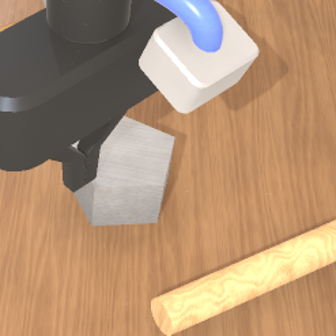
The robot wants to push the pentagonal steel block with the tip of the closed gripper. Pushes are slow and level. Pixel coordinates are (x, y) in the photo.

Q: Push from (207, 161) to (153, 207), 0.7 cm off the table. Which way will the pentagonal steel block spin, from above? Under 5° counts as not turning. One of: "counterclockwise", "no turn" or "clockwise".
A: clockwise
